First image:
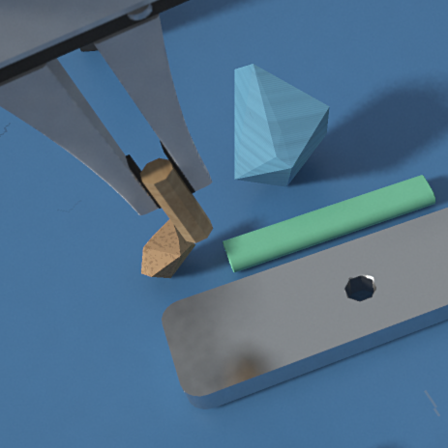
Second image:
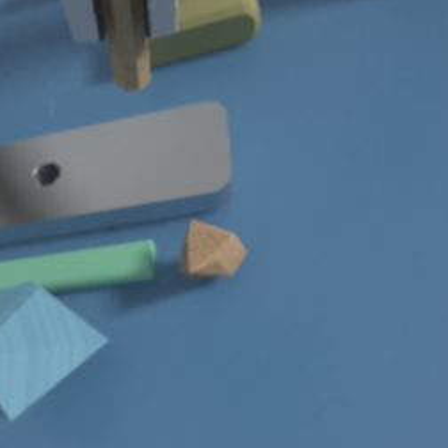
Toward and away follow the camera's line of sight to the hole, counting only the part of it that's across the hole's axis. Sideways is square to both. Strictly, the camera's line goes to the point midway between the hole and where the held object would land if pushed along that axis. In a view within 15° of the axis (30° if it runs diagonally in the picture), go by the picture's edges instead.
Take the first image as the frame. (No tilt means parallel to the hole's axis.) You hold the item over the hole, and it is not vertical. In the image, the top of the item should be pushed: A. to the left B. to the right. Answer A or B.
B
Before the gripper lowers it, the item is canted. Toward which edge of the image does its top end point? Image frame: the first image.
Left
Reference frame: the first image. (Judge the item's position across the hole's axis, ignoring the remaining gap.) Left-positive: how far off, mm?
40 mm
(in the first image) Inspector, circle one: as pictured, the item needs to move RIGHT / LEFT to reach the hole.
Right
